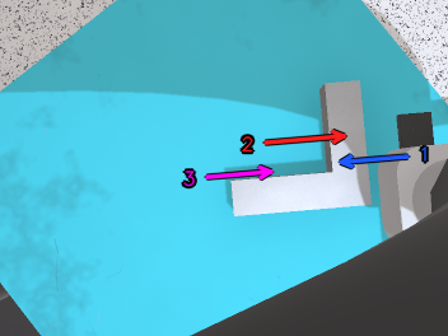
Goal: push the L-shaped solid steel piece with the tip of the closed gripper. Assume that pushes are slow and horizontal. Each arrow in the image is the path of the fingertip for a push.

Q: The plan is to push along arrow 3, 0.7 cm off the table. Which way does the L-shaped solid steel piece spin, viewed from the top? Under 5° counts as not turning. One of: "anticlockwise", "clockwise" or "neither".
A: neither

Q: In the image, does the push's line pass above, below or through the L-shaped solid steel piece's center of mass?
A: Through it

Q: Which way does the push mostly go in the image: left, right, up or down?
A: right

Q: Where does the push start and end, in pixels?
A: From (207, 177) to (270, 171)
